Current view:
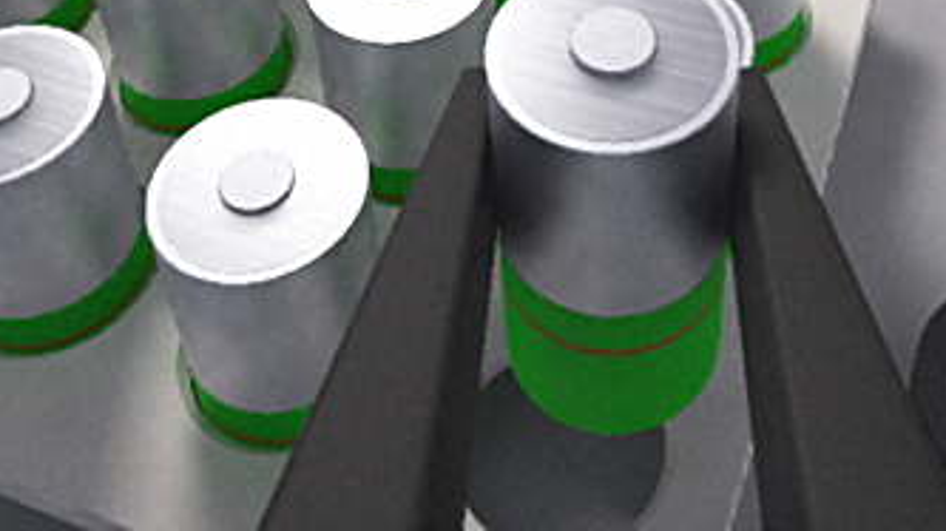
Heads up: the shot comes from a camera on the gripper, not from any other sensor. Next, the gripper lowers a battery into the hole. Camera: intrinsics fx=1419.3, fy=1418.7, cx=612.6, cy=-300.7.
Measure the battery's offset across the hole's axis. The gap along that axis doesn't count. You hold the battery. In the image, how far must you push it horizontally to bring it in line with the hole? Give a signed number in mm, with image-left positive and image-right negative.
+7.0 mm

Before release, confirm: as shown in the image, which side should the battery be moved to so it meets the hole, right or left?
Left

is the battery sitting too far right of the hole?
yes

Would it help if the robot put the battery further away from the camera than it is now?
No

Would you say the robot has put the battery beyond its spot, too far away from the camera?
Yes

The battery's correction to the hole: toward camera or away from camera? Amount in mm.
Toward camera, 4.4 mm.
